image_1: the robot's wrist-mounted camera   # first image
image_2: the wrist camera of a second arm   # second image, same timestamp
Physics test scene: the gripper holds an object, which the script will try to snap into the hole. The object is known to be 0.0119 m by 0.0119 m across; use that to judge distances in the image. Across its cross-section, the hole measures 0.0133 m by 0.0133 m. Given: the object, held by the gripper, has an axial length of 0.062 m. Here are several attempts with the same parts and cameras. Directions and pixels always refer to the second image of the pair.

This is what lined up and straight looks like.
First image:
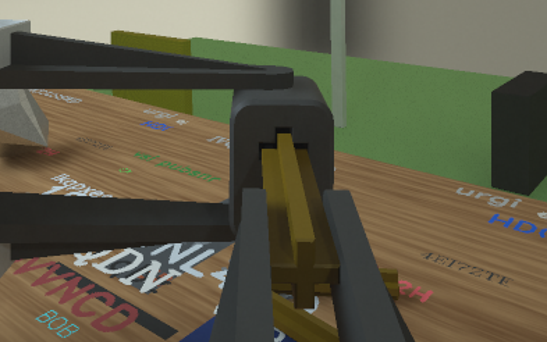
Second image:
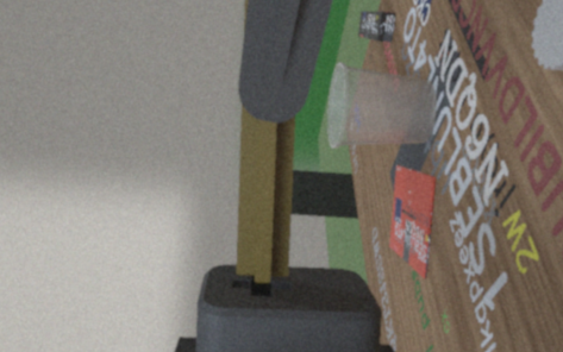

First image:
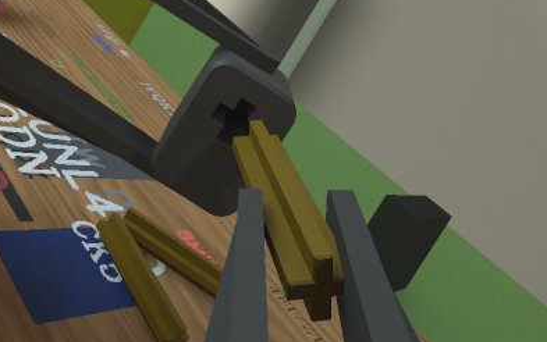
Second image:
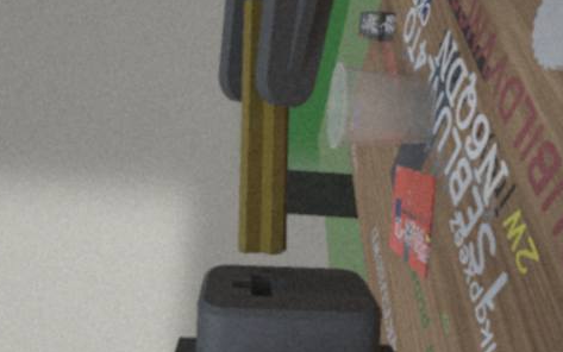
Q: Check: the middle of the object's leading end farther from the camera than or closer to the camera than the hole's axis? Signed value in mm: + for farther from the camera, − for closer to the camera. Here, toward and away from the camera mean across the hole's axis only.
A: 6.1
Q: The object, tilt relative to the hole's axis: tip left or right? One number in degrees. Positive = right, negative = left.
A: 0.9
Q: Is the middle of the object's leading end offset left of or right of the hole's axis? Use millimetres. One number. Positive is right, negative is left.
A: -0.1
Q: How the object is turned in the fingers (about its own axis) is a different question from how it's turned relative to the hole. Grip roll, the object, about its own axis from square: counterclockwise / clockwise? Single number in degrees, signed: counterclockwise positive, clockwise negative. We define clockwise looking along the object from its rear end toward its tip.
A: -0.5
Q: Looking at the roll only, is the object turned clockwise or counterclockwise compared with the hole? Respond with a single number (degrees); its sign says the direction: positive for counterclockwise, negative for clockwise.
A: 32.3
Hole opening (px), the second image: (261, 284)

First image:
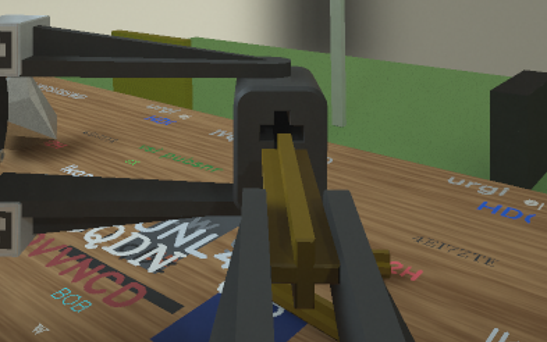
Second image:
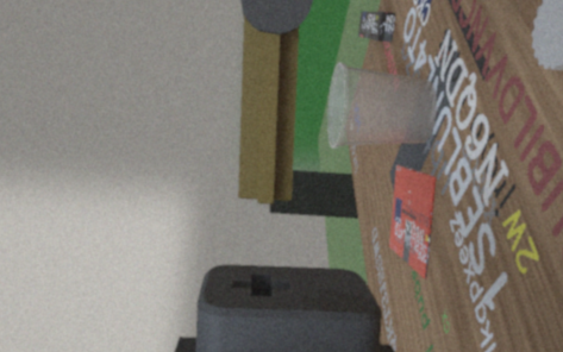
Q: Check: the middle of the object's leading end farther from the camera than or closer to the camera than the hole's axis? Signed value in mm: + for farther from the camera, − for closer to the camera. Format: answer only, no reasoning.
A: -0.5
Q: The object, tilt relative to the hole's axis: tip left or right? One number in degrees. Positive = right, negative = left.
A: 0.0
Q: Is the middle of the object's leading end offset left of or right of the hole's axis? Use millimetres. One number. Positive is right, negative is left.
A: -0.1
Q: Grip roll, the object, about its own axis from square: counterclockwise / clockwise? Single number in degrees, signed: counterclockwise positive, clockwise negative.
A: 0.0
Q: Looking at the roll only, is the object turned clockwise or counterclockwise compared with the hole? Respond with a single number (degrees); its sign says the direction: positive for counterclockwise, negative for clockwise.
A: 0.0
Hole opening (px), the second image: (261, 284)

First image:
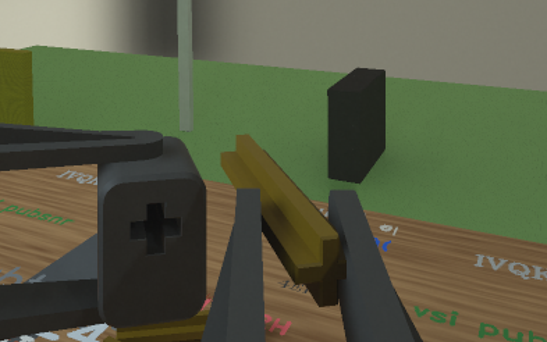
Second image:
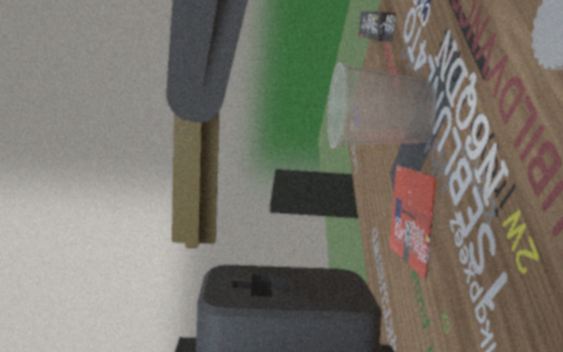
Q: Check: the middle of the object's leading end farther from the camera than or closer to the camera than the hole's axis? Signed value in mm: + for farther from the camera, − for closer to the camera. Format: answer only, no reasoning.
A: 23.2
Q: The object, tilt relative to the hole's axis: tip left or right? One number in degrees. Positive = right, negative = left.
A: 0.0
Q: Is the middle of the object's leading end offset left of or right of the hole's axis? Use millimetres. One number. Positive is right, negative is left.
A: -17.3
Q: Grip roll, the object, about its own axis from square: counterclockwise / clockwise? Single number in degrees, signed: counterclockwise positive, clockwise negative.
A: 0.0
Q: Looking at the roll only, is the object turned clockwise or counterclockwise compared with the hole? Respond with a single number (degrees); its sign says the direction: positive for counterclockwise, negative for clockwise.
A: 0.0
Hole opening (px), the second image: (261, 284)

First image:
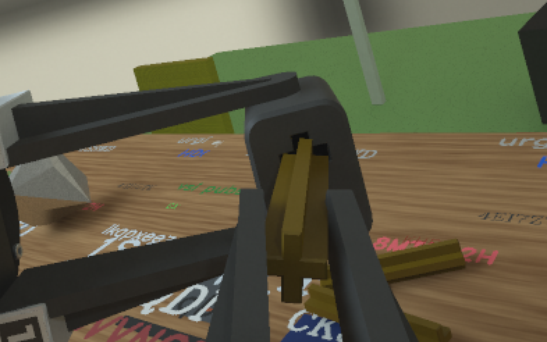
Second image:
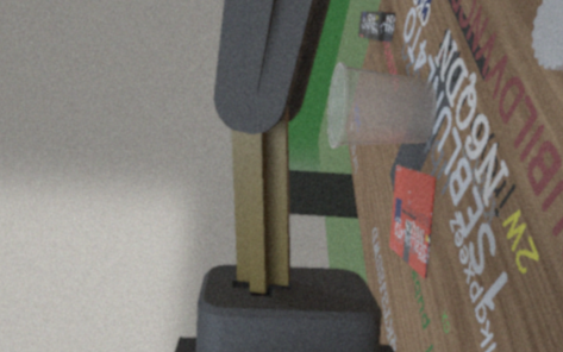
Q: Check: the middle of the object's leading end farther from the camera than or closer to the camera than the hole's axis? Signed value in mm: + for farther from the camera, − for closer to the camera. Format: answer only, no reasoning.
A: 0.0
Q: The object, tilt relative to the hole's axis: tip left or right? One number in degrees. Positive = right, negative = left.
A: 3.4
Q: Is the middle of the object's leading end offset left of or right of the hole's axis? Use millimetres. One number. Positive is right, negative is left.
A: 0.5
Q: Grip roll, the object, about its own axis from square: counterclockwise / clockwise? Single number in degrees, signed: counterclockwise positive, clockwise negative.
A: -0.1
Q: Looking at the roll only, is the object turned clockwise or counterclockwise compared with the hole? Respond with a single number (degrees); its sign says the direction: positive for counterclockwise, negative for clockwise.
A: -14.6
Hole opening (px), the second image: (261, 284)

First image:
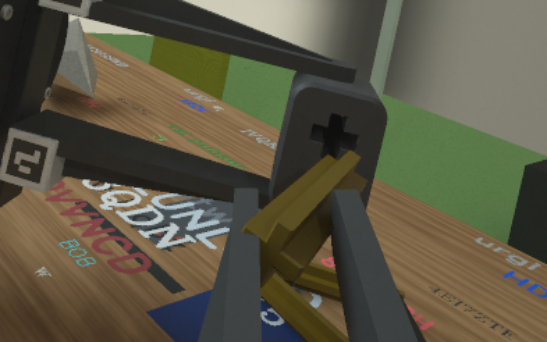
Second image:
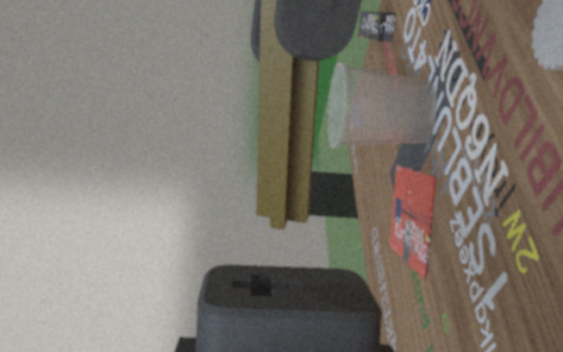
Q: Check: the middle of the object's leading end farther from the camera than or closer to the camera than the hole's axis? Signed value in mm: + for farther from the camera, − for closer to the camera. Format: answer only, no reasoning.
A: 3.6
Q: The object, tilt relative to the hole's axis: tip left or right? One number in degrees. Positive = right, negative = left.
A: 0.1
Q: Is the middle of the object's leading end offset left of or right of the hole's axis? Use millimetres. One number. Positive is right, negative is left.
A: 4.2
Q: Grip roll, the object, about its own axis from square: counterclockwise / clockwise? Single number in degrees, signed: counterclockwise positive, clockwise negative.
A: -29.2
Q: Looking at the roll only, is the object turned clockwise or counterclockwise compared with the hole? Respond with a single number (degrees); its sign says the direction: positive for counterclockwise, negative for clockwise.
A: -15.2
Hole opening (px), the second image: (261, 284)
